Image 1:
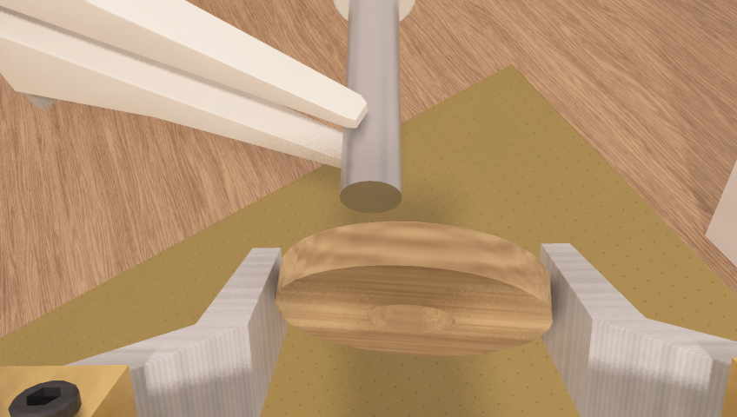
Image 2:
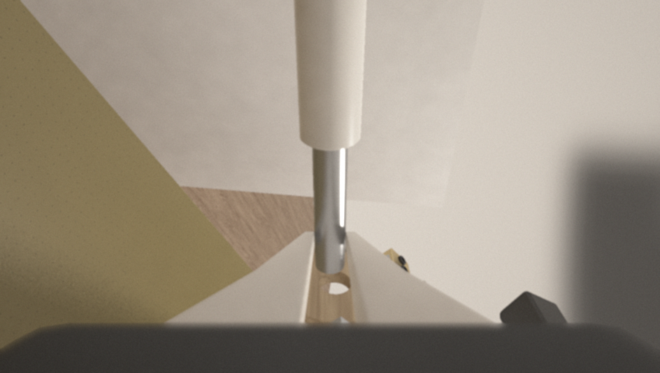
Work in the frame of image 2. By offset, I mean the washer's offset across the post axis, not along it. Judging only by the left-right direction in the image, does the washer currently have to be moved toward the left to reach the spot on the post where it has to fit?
Yes

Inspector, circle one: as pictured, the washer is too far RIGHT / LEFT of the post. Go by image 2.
Right

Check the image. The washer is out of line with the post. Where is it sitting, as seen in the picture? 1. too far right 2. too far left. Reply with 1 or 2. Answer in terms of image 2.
1

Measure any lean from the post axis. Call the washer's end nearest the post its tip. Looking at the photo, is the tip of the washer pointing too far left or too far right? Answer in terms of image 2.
It's pointing too far right.

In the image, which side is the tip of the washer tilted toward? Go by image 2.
Right

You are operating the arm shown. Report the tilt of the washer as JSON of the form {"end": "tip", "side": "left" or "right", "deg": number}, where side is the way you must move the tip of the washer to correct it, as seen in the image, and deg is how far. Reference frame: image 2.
{"end": "tip", "side": "left", "deg": 2}

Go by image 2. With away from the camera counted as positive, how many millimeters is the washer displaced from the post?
7.7 mm

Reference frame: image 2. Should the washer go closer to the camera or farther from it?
Closer

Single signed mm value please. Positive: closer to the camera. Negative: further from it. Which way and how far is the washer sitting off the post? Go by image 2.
-7.7

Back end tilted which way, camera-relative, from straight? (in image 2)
Toward the camera.
